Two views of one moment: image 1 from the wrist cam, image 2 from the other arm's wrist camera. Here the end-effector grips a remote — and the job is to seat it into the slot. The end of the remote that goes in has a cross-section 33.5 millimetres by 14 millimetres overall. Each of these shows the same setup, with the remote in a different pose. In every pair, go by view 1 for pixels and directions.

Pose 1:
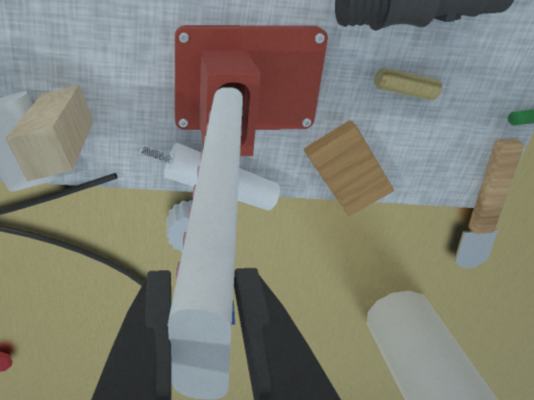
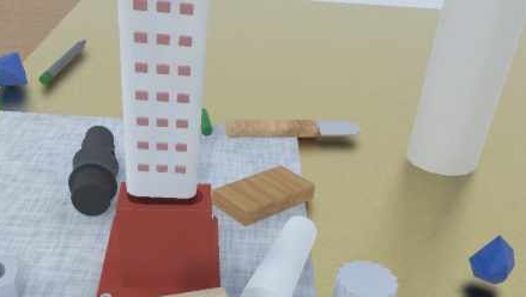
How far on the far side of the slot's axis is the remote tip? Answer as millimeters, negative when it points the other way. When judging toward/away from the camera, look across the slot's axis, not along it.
-2.2

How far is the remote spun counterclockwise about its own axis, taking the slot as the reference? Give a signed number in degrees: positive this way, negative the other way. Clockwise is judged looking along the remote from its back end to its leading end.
2

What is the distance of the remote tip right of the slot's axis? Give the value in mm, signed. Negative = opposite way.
-2.3

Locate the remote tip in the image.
[227, 119]

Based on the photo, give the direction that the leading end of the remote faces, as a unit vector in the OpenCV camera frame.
[0.13, -0.50, 0.85]

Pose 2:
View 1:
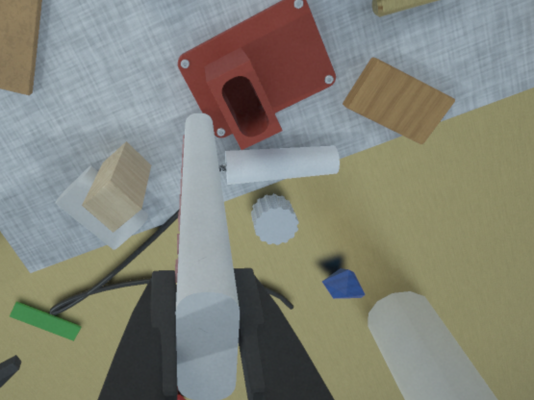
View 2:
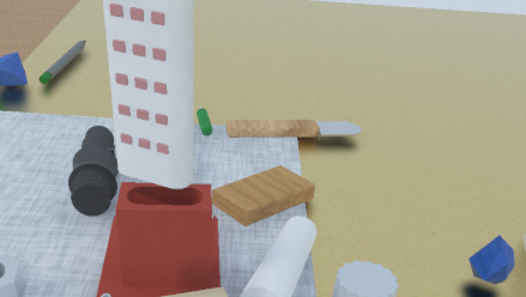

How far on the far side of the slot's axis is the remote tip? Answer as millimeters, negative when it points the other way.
5.6

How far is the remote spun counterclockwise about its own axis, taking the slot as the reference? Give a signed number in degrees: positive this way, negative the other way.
-27

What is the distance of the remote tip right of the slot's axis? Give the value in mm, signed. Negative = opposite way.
-28.9

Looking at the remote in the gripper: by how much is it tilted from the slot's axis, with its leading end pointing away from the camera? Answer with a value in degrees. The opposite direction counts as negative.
0

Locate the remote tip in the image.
[198, 144]

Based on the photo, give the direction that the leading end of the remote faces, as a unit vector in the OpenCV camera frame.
[0.01, -0.39, 0.92]
